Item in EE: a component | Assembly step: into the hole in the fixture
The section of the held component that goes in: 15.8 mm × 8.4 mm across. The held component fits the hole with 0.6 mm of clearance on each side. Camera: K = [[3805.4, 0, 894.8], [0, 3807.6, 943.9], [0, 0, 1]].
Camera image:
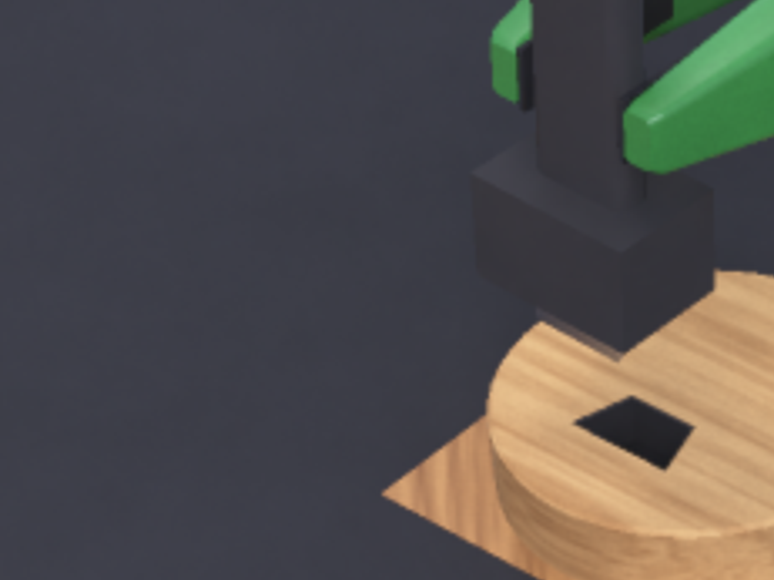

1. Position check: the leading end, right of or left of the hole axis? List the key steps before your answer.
Leading end at (597, 328), hole at (640, 428)
Gap along the axis ≈ 16.8 mm
Pushed straight in, it lands at (606, 420)
Its miss has a component of 33.9 px left
Scale that way ≈ 6.86 px/mm
Offset = 33.9 / 6.86 = 4.9 mm
Answer: left

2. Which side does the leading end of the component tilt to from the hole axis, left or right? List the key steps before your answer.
Leading end at (597, 328)
50 mm back along its center line: (586, 28)
If it were straight, that would be at (569, 28)
The difference has a component of 17.6 px right
At about 7.52 px/mm, that's 17.6 / 7.52 = 2.3 mm
Its tail end leans asin(2.3 / 50) = 3° that way, so its leading end points left
Answer: left

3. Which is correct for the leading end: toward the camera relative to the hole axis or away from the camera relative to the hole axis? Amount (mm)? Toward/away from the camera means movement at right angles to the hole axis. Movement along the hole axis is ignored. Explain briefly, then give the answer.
Leading end at (597, 328), hole at (640, 428)
Gap along the axis ≈ 16.8 mm
Pushed straight in, it lands at (606, 420)
Its miss has a component of 10.7 px away from the camera
Scale that way ≈ 4.36 px/mm
Offset = 10.7 / 4.36 = 2.5 mm
Answer: away, 2.5 mm

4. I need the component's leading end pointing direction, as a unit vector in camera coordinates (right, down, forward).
[-0.03, 0.68, 0.73]

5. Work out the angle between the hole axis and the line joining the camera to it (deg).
51°
